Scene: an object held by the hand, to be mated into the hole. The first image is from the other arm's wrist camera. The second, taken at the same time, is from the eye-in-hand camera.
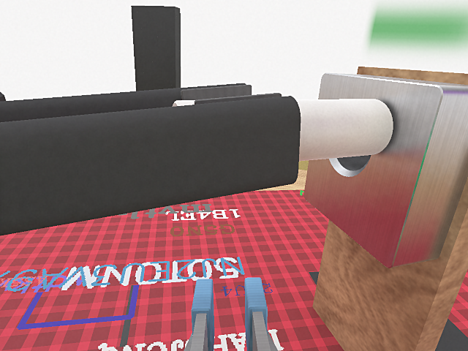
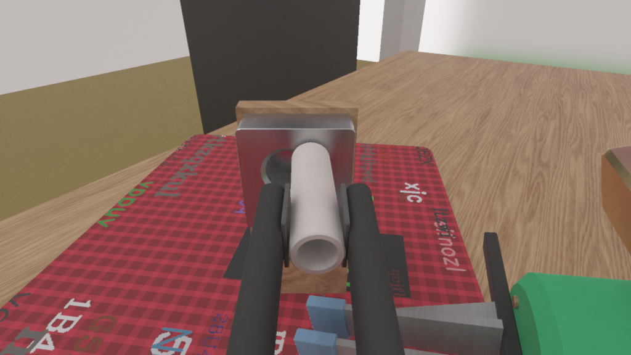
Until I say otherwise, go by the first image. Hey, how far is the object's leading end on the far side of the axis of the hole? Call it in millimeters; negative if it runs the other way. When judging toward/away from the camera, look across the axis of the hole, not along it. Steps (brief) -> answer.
The first image: tip at (370, 127), hole at (347, 141)
The second image: tip at (310, 159), hole at (287, 172)
Let g be the gap along the axis, d the offset away from the first image's camera, and s the offset downward in the first image
s ≈ -4.5 mm
In the first image it looks -6.8 mm out along the axis: 0.79 g + 0.62 d + 0.02 s = -6.8
In the second image it looks 9.6 mm across the axis (right is positive): -0.91 d + 0.41 s = 9.6
Solving: g = 1.4 mm, d = -12.6 mm
Answer: -12.6
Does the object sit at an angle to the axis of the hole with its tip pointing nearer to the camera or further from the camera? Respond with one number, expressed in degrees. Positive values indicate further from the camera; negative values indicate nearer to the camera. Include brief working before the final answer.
If it were straight, the object would be seen about 48° from end-on
It's seen about 46° from end-on
Its back end leans 48 - 46 = 2° nearer to the camera, so its tip points further from the camera
Answer: 2
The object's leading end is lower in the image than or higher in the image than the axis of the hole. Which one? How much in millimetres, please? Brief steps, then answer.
Tip at (370, 127), hole at (347, 141)
Gap along the axis ≈ 1.3 mm
Pushed straight in, it lands at (373, 127)
Its miss has a component of 13.5 px toward the top of the picture
Scale that way ≈ 2.99 px/mm
Offset = 13.5 / 2.99 = 4.5 mm
Answer: Higher, 4.5 mm
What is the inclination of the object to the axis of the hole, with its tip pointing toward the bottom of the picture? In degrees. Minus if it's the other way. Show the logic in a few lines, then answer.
Tip at (370, 127)
20 mm back along its center line: (316, 129)
If it were straight, that would be at (315, 128)
The difference has a component of 1.7 px toward the bottom of the picture
At about 3.43 px/mm, that's 1.7 / 3.43 = 0.5 mm
Its back end leans asin(0.5 / 20) = 1° that way, so its tip points toward the top of the picture
Answer: -1
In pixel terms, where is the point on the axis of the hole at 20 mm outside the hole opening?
(297, 143)
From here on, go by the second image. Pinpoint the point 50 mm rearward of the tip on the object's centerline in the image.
(315, 231)
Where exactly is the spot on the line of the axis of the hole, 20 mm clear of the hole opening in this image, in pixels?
(284, 196)
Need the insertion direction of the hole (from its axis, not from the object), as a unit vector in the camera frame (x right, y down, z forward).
[0.00, -0.51, 0.86]
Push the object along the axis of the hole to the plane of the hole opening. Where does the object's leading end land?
(310, 158)
